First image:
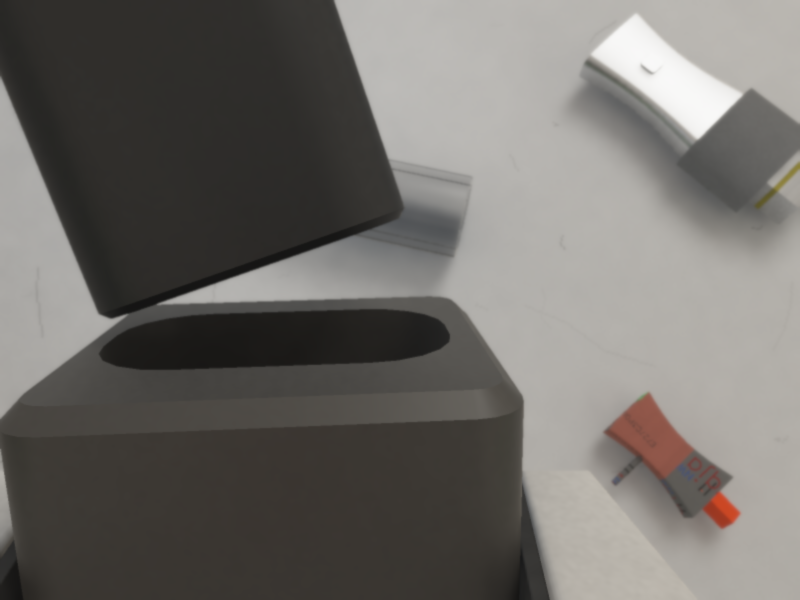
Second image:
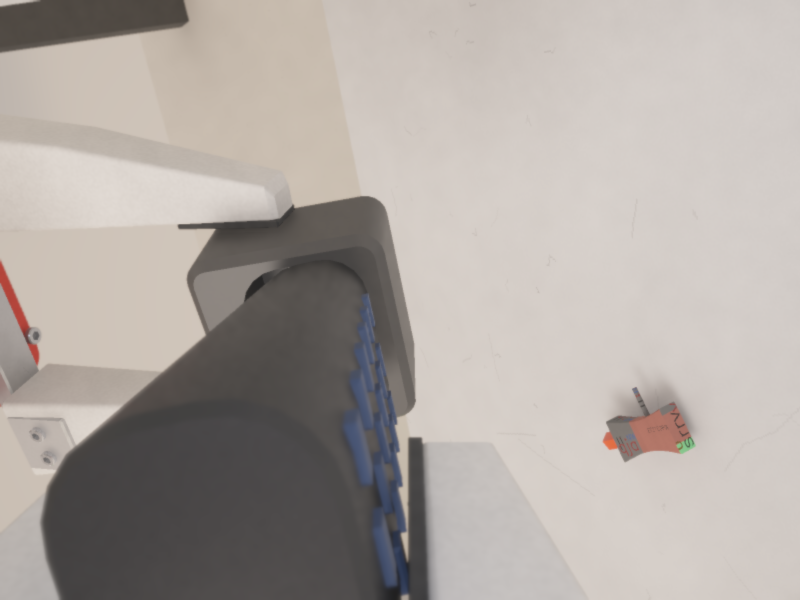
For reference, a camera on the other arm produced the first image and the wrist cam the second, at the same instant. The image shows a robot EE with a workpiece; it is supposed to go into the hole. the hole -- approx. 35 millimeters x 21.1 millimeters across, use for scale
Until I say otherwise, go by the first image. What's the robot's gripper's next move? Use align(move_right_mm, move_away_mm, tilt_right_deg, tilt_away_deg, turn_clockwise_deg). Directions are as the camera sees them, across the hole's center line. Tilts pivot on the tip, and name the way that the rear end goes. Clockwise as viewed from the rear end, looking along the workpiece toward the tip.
align(1.8, -5.1, 17, -8, 2)
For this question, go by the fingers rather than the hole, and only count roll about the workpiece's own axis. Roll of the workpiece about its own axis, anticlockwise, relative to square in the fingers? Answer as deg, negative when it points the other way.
12
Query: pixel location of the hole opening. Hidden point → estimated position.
(281, 335)
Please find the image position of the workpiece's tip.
(260, 265)
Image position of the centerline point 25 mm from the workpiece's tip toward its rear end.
(175, 40)
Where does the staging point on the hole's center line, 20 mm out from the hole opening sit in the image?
(270, 138)
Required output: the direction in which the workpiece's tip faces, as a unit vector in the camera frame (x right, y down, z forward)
[0.33, 0.94, 0.13]
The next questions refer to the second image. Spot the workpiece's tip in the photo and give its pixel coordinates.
(326, 349)
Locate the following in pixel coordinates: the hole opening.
(309, 345)
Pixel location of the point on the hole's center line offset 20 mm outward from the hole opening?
(295, 406)
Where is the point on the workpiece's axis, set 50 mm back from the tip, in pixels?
(295, 447)
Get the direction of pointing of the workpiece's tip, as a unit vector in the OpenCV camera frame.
[-0.03, -0.16, 0.99]
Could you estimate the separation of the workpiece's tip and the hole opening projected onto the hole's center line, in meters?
0.0066 m
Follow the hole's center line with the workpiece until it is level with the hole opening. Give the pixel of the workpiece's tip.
(330, 331)
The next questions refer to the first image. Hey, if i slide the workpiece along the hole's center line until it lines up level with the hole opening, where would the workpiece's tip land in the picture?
(264, 324)
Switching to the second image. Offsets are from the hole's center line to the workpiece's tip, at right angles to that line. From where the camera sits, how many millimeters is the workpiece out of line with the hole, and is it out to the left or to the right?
3.4 mm, to the right
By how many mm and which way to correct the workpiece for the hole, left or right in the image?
3.4 mm left
